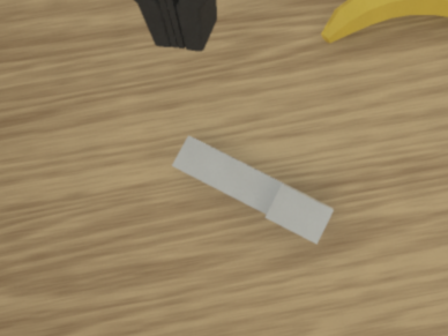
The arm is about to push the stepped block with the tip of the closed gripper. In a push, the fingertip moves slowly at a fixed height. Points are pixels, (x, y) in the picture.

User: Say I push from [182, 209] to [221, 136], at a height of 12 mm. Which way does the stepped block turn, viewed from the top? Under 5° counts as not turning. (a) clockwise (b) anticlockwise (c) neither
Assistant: a
